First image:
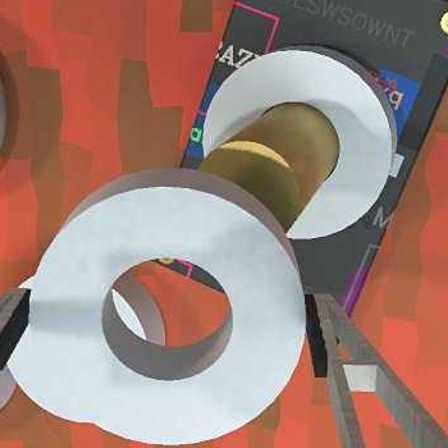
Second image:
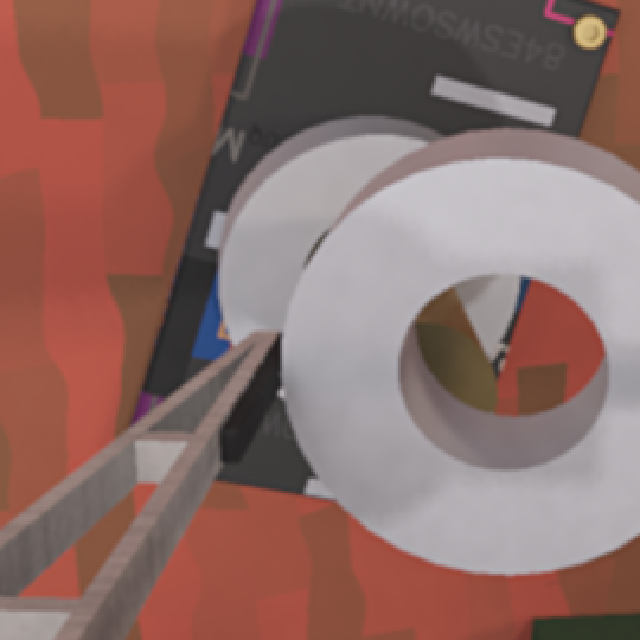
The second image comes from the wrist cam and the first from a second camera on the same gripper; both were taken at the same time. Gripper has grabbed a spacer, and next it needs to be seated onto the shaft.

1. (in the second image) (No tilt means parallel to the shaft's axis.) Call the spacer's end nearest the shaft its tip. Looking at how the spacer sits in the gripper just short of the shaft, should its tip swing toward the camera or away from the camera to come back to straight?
Its tip should swing 5.8° toward the camera.

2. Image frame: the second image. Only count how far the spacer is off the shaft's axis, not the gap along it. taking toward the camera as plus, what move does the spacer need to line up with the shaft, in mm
-12 mm

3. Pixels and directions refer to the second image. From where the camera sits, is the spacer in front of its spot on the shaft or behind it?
in front

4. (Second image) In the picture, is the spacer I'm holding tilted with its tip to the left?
No

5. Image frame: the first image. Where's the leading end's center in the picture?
(172, 290)

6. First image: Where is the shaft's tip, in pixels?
(245, 195)

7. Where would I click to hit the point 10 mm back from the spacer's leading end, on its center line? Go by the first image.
(169, 310)

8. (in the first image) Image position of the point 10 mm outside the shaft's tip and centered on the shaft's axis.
(232, 207)

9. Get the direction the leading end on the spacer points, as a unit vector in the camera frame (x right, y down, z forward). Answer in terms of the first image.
[0.01, -0.22, 0.98]

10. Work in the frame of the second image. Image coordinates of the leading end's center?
(512, 326)

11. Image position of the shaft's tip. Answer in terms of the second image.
(413, 403)

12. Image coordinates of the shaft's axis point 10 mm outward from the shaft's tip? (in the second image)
(423, 434)

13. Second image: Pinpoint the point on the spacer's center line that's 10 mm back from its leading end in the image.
(506, 357)

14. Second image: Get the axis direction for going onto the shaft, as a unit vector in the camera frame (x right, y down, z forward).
[-0.26, -0.21, 0.94]

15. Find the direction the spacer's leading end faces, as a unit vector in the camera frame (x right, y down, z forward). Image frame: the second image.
[0.01, -0.22, 0.98]

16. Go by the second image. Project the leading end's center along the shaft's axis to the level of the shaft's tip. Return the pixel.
(488, 282)

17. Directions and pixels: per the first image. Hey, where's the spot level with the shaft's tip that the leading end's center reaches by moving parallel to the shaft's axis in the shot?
(197, 263)

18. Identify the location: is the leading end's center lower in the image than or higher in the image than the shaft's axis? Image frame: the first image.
lower
